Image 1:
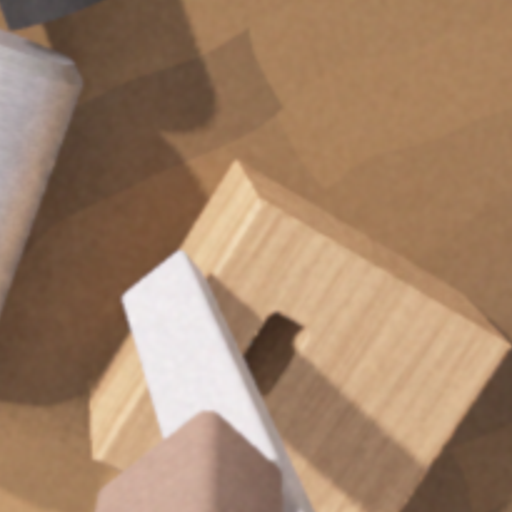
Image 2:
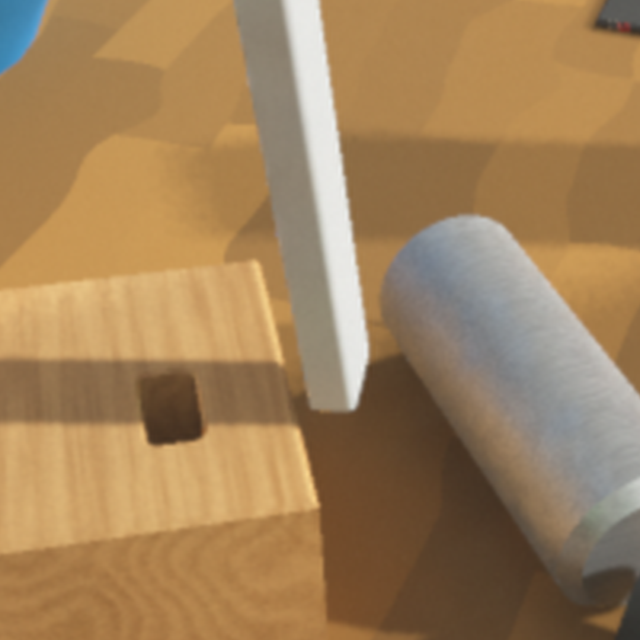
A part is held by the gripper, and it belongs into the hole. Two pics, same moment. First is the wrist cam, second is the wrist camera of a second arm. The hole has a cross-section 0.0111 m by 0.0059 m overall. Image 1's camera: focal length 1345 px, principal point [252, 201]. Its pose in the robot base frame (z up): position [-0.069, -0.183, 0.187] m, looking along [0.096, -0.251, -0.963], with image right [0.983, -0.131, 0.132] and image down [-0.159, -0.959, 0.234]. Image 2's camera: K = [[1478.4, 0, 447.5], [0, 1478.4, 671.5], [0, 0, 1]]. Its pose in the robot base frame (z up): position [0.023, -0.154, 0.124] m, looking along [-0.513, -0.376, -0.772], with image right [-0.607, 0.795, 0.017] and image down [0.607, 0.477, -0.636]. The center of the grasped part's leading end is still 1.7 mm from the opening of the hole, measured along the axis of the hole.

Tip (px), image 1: [162, 285]
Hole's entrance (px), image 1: [269, 355]
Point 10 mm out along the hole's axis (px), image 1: [281, 383]
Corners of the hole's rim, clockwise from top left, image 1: [273, 309], [311, 331], [265, 401], [227, 380]
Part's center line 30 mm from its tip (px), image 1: [201, 386]
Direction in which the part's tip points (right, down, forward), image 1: [-0.20, -0.29, 0.94]
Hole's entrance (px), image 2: [170, 405]
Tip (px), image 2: [339, 380]
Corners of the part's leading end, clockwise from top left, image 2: [325, 348], [369, 349], [355, 412], [308, 411]
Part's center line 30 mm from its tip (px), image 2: [294, 107]
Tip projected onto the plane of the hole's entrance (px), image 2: [340, 393]
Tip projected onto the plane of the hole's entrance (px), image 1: [161, 281]

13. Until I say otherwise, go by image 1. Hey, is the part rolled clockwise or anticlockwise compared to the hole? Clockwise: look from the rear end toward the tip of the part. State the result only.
Clockwise

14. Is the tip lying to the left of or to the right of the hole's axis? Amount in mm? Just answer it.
Left, 10.0 mm

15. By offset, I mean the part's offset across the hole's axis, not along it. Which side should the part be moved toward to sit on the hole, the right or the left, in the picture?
right

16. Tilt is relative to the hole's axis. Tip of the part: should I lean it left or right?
Right.

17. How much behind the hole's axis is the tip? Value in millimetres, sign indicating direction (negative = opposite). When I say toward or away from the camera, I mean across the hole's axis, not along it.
-14.2

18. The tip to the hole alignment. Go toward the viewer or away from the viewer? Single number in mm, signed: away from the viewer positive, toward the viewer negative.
14.2

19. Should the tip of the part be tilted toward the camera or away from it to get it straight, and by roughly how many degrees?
Away from the camera, 4.6°

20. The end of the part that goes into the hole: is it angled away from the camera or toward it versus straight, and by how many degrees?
Toward the camera, 4.6°

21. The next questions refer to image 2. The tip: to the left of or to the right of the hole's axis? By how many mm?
Right, 17.4 mm

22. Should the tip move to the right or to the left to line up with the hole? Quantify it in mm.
Left, 17.4 mm
